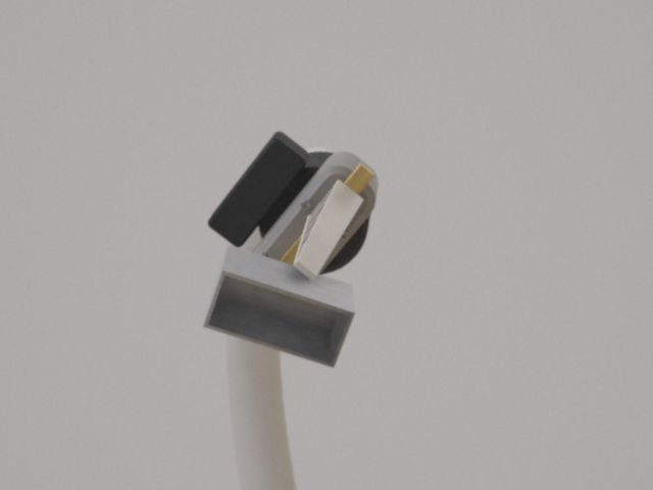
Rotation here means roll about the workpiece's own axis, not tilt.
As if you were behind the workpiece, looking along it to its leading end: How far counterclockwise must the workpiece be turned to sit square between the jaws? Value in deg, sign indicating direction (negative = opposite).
19.1
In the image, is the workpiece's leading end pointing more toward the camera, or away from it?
toward
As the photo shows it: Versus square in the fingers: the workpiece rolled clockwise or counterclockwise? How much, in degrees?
19.1 degrees counterclockwise
